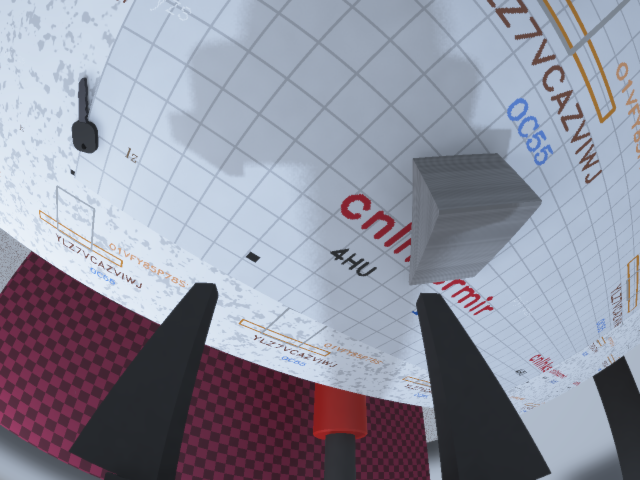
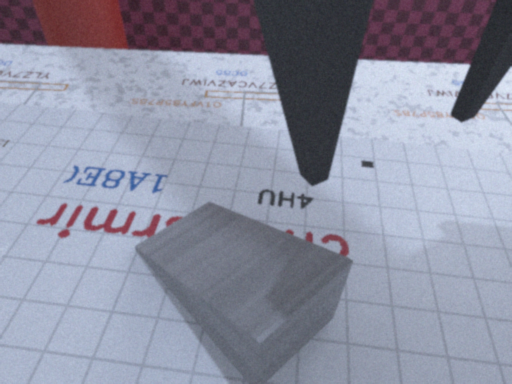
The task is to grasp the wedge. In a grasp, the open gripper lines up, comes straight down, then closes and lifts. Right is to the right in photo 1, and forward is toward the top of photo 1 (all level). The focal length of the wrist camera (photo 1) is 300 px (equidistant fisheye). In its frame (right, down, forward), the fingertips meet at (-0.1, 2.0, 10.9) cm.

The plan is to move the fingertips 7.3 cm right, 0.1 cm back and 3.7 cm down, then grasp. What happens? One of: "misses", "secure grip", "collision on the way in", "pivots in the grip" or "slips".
secure grip
